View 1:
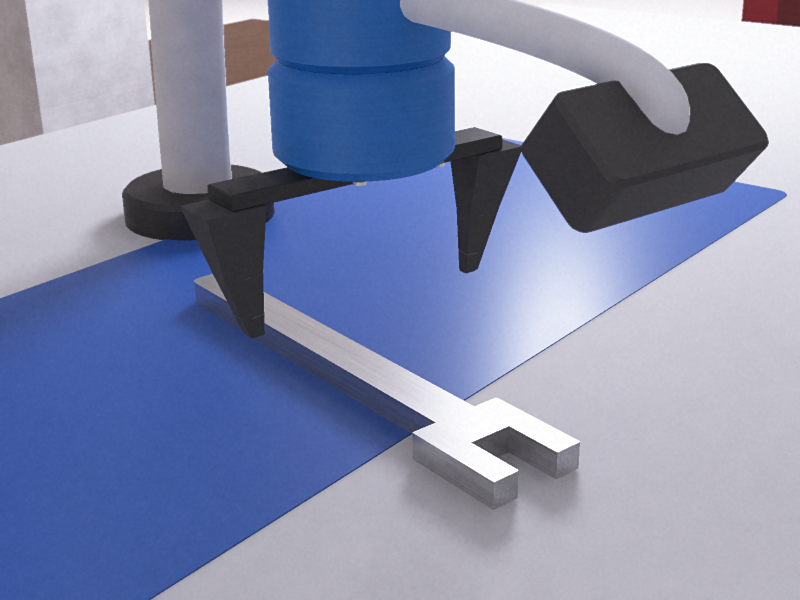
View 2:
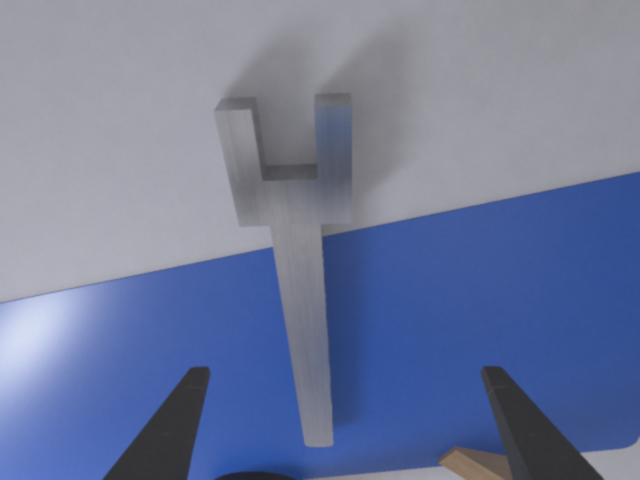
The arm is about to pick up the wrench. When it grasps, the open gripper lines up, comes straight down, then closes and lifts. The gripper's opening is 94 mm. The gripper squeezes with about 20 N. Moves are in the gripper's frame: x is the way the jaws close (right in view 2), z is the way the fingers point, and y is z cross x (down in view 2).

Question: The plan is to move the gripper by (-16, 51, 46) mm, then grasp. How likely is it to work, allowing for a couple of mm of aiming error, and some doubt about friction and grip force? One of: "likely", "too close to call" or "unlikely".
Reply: likely

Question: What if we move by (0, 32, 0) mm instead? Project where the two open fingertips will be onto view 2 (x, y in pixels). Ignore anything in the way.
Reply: (225, 415) and (461, 415)

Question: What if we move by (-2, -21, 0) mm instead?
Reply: (190, 331) and (491, 330)
